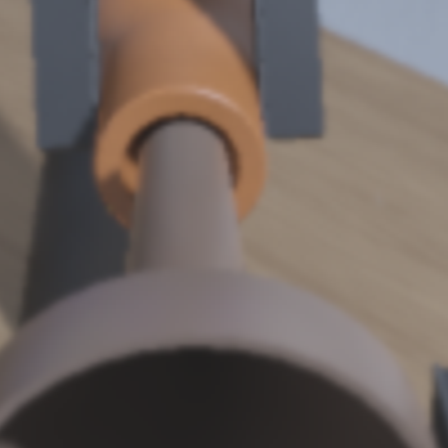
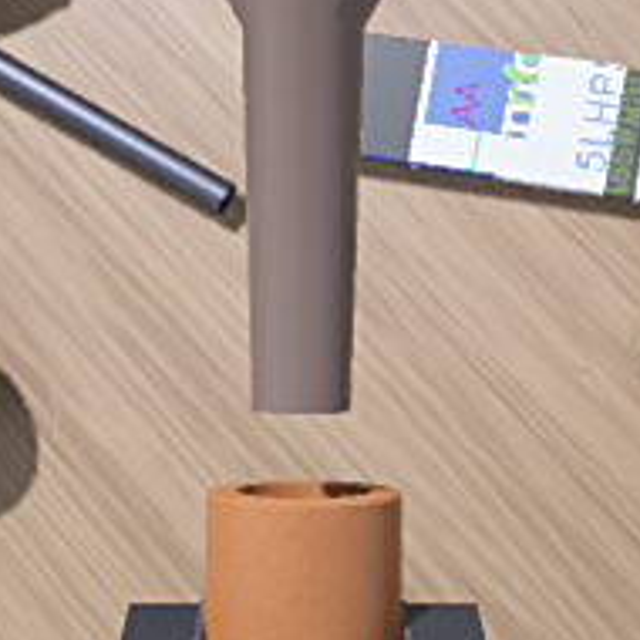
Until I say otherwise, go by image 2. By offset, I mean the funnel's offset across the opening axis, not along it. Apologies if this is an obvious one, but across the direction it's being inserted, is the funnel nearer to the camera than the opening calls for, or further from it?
nearer
